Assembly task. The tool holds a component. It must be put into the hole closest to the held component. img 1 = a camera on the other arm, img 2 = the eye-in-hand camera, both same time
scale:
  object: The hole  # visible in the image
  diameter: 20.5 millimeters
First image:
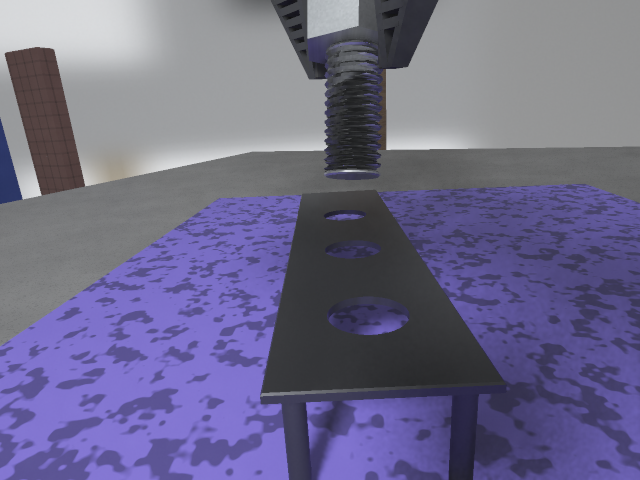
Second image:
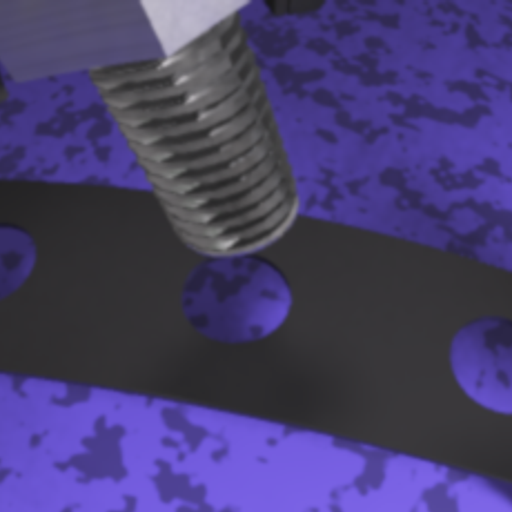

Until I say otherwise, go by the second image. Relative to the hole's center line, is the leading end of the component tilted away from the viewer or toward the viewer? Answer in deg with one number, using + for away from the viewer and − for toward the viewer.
-8.1
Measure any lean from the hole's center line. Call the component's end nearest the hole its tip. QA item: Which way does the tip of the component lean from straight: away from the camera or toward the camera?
The tip leans 8.1° toward the camera.
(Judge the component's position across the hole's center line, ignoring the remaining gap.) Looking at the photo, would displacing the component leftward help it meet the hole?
Yes
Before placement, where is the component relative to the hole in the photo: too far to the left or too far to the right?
It's too far to the right.
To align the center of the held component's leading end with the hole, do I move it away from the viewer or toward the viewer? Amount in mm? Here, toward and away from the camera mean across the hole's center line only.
Toward, 0.4 mm
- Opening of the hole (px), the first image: [352, 248]
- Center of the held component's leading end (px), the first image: [352, 176]
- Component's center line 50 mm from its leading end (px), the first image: [354, 28]
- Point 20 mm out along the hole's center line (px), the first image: [350, 194]
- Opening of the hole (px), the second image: [235, 295]
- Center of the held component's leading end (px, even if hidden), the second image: [238, 213]
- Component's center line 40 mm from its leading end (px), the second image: [146, 8]
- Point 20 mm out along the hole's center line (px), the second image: [233, 237]
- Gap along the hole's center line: 26.3 mm
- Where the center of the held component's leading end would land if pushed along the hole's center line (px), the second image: [241, 293]
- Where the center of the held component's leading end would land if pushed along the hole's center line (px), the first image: [354, 249]
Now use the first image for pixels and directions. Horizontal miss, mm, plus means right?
0.7 mm
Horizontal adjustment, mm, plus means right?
-0.7 mm
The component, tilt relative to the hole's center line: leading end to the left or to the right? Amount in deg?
Left, 2.8 degrees
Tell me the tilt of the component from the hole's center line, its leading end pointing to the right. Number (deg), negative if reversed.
-2.8
